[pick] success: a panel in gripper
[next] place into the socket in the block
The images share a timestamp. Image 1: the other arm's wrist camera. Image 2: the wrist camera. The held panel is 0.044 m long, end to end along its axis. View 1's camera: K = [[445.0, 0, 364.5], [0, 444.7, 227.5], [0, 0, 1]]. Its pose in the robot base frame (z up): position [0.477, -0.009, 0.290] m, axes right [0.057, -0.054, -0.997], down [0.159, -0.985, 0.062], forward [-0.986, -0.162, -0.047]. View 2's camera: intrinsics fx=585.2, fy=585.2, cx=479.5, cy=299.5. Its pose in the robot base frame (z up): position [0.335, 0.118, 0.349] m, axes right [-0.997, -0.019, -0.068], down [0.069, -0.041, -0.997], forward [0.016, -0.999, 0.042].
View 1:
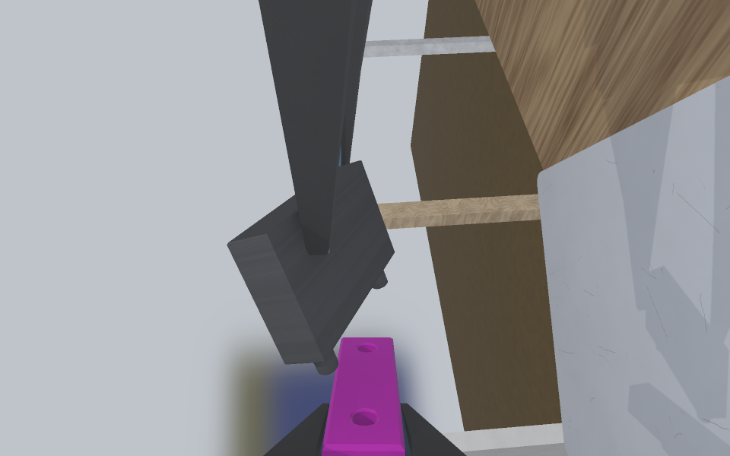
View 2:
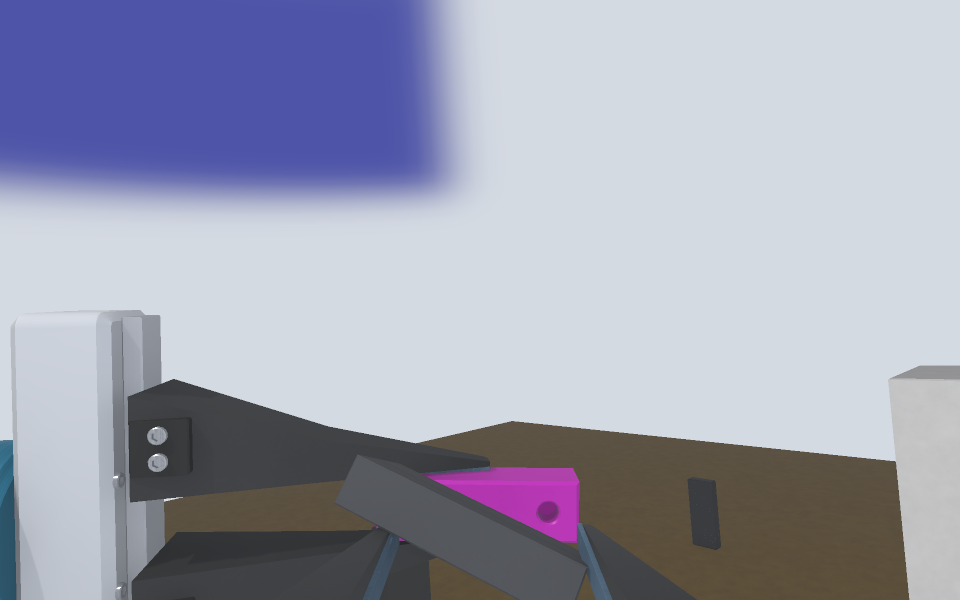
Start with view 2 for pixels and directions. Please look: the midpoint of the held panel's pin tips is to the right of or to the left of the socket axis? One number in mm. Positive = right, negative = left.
1
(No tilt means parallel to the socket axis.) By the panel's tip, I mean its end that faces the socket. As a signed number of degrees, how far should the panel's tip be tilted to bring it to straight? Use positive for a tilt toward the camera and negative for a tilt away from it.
+19.5°
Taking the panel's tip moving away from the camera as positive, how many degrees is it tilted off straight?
19.5°
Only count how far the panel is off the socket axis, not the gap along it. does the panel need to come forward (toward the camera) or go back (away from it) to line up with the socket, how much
back, 2 mm
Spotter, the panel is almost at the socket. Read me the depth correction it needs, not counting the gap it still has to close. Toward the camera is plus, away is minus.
-2 mm
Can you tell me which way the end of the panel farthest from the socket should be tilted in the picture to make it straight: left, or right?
Right
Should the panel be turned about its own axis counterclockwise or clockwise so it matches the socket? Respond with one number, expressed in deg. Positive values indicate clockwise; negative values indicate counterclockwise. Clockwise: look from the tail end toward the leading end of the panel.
-22.2
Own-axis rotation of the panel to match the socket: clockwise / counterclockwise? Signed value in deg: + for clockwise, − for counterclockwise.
-22.2
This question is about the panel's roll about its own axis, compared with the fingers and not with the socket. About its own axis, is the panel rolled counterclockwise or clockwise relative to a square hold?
clockwise
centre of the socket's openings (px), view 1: (365, 376)
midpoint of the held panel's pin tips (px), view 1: (358, 321)
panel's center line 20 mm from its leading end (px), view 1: (335, 267)
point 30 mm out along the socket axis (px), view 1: (365, 287)
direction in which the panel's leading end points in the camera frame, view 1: [0.34, 0.89, 0.29]
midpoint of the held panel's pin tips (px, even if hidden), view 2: (484, 526)
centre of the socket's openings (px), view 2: (481, 512)
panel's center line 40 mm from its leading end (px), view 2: (458, 533)
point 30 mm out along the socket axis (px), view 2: (479, 552)
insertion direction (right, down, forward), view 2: [0.02, -0.01, 1.00]
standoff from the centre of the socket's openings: 18 mm
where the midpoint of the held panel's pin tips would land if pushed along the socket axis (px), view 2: (485, 505)
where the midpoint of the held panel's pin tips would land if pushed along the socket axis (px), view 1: (358, 374)
